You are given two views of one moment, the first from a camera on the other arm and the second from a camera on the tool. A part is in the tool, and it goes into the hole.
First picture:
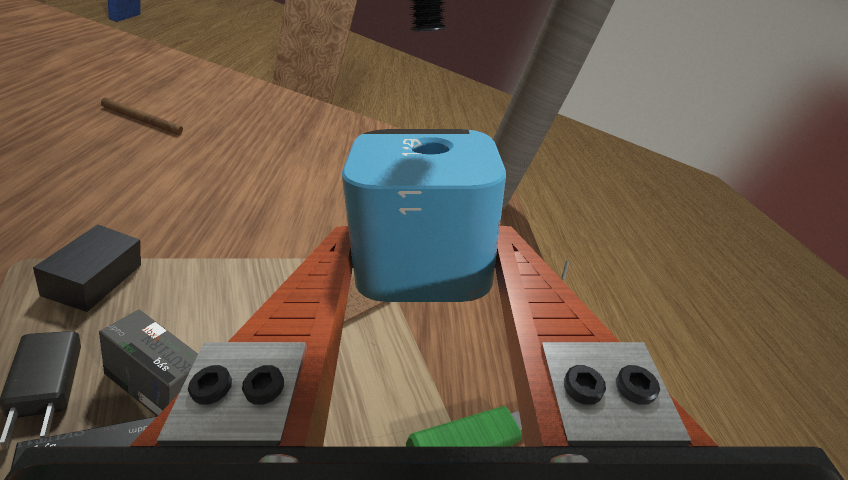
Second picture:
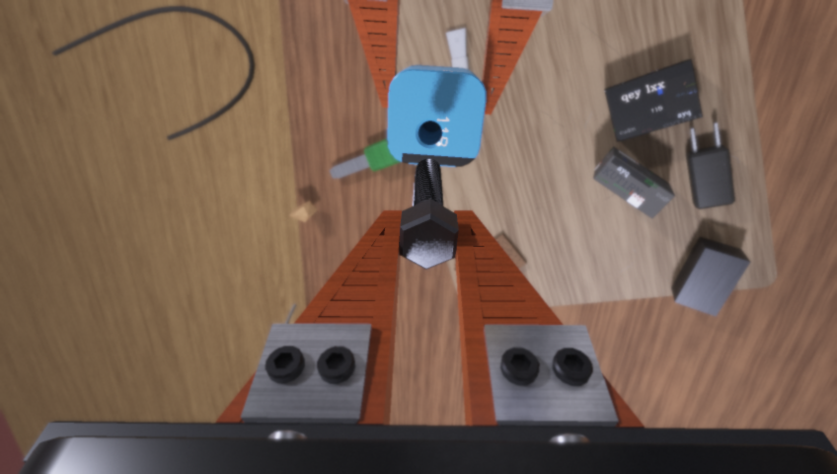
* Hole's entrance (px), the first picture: [430, 145]
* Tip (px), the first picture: [428, 30]
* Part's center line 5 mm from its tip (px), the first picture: [427, 2]
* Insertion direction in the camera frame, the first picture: [0.00, 0.83, 0.56]
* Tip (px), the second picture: [428, 170]
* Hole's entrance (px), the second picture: [430, 133]
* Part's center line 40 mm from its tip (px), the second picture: [428, 239]
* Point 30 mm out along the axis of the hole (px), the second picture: [426, 155]
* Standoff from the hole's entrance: 22.3 mm
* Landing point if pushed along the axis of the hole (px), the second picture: [430, 152]
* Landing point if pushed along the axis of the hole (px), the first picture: [427, 135]
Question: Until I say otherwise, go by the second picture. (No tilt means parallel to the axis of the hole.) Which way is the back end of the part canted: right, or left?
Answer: It's canted right.
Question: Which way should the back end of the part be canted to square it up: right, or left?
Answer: It should be canted left.
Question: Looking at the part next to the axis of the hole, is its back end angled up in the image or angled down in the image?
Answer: Down
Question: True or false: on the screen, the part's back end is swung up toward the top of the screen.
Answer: False
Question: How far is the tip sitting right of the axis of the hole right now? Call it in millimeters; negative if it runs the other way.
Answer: 0.1
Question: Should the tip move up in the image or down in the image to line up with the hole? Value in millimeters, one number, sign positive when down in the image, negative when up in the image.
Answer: -6.5
